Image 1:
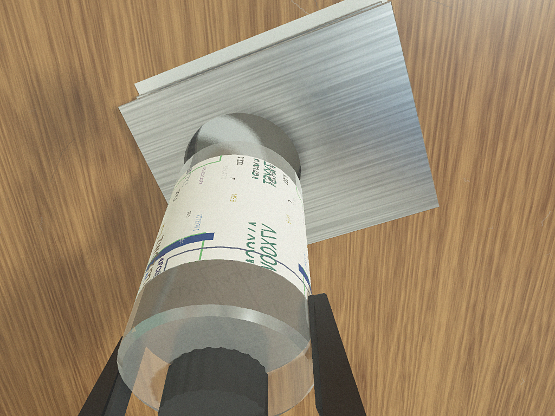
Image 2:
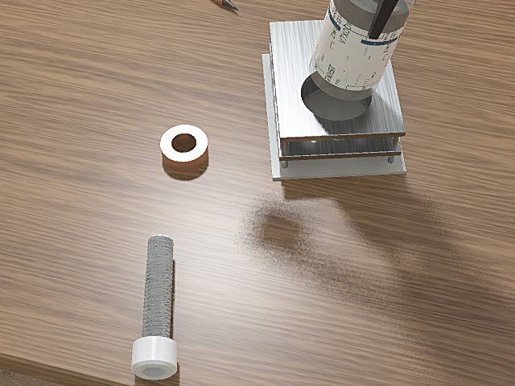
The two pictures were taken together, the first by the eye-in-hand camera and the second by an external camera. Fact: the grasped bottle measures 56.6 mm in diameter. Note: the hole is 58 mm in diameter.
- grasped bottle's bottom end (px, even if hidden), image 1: [239, 195]
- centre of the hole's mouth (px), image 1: [242, 171]
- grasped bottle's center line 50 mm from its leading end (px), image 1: [230, 273]
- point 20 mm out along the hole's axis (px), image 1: [236, 187]
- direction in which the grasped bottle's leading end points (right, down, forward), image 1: [0.00, -0.59, 0.81]
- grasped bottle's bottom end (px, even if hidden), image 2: [343, 75]
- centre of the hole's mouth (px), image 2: [336, 93]
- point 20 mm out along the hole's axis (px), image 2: [338, 76]
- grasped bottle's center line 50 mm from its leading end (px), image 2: [361, 28]
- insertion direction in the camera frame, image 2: [0.00, 0.58, 0.82]
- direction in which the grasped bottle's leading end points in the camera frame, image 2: [-0.19, 0.57, 0.80]
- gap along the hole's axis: 21 mm
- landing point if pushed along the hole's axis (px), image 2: [341, 93]
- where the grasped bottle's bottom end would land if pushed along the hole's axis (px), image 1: [245, 178]

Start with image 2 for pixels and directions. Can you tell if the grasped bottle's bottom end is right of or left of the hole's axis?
right

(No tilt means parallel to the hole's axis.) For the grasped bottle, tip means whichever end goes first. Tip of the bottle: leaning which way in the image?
Left

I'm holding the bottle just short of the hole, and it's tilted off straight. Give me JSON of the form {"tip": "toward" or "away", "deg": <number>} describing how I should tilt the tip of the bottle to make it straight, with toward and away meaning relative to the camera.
{"tip": "away", "deg": 2}

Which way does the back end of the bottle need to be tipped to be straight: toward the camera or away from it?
The back end needs to be tipped toward the camera.

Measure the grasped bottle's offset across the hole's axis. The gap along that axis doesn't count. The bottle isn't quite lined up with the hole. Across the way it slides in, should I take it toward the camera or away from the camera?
toward
